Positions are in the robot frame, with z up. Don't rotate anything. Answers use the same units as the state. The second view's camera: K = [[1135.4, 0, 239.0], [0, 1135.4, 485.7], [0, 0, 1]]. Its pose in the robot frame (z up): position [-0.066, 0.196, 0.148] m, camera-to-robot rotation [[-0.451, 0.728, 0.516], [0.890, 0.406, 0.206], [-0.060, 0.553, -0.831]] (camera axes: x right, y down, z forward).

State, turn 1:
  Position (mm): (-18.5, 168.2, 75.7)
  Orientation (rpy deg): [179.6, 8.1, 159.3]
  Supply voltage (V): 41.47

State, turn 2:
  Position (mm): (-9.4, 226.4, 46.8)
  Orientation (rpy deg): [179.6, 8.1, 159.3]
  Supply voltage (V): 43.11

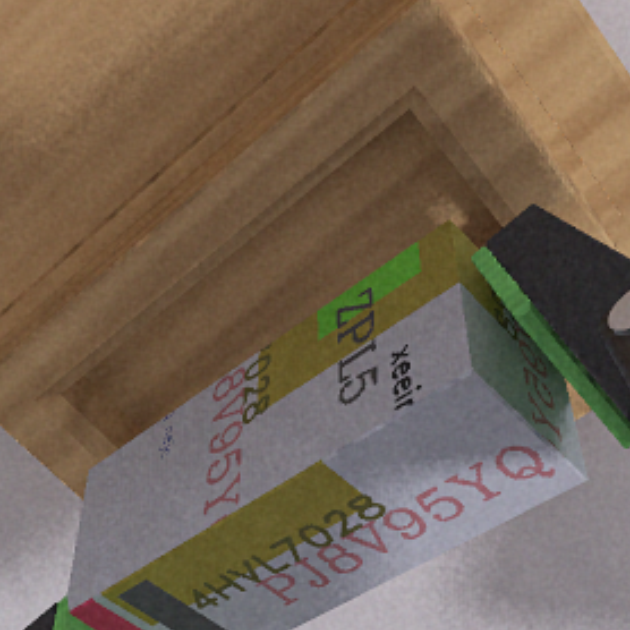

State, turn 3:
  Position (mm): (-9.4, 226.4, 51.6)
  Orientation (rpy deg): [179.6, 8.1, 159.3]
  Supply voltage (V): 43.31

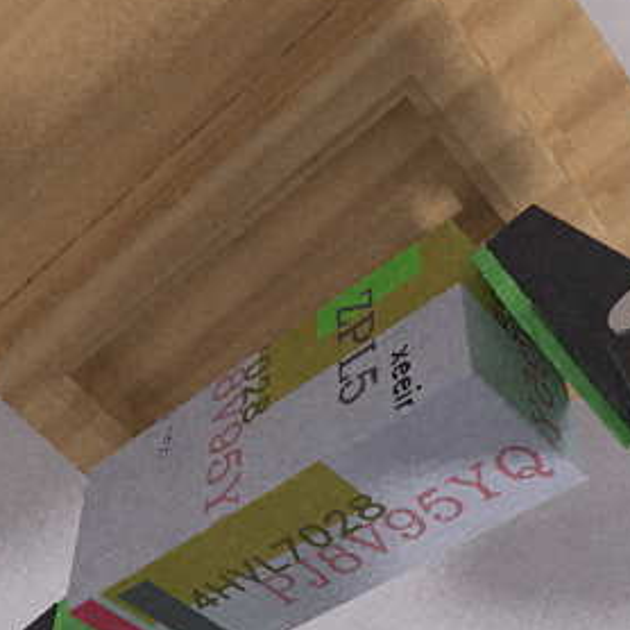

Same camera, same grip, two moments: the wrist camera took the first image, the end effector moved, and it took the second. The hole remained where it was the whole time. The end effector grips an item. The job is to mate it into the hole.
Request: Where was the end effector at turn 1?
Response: (-18.5, 168.2, 75.7)
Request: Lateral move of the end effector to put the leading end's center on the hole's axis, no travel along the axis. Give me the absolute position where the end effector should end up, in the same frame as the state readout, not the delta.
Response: (-11.4, 221.2, 51.6)
